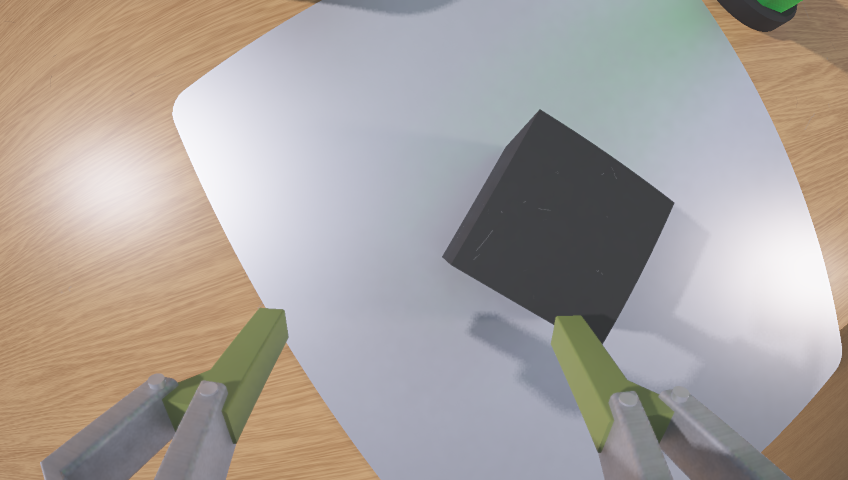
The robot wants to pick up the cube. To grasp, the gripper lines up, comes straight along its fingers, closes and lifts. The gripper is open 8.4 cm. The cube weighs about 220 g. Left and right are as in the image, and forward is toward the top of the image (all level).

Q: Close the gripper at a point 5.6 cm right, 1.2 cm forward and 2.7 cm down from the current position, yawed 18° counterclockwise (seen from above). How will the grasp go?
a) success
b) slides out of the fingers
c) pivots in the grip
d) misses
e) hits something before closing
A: b
